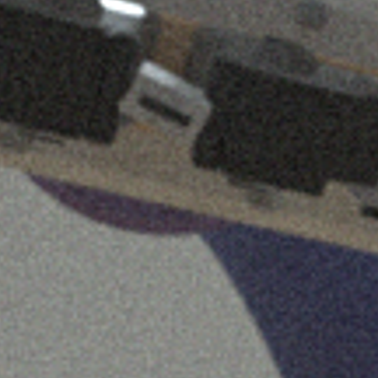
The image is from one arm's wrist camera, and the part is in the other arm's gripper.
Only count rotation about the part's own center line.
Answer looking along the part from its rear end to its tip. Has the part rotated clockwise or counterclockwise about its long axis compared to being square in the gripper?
counterclockwise

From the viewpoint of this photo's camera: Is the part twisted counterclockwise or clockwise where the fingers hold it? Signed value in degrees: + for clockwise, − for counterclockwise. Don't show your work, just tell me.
+14.2

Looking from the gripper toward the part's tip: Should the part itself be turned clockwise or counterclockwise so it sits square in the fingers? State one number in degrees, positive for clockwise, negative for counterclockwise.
+14.2

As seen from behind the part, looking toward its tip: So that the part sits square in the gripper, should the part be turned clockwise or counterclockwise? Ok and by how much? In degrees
clockwise, 14.2 degrees
